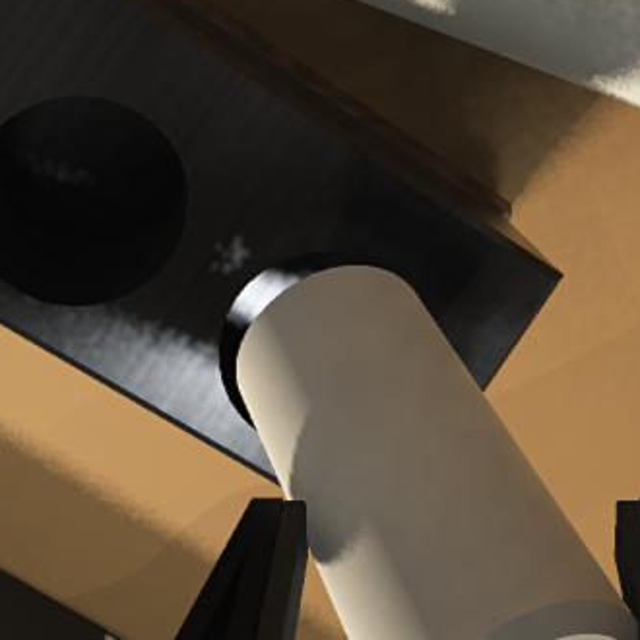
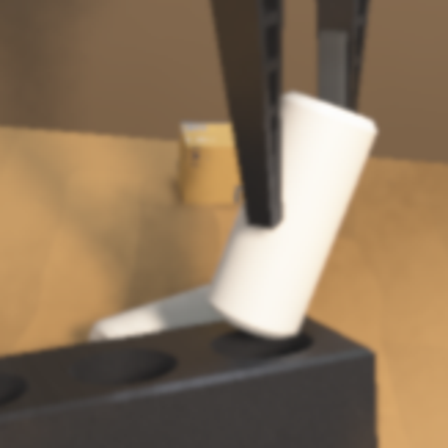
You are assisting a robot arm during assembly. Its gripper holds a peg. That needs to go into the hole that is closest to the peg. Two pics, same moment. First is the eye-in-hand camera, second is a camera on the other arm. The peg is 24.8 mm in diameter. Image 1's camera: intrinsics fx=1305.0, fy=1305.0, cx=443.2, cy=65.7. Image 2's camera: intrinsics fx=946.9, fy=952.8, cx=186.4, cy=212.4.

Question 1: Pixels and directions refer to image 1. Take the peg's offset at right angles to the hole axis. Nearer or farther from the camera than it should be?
nearer
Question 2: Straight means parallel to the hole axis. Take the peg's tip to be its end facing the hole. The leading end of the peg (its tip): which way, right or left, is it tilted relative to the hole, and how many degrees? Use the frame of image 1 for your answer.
Left, 7°
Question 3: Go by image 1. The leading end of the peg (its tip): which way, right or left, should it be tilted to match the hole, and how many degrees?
Right, 7°
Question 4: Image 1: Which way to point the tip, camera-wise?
Away from the camera.
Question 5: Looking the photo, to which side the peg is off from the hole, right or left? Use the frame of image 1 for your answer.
Right
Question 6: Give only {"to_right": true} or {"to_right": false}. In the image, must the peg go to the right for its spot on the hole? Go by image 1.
{"to_right": false}
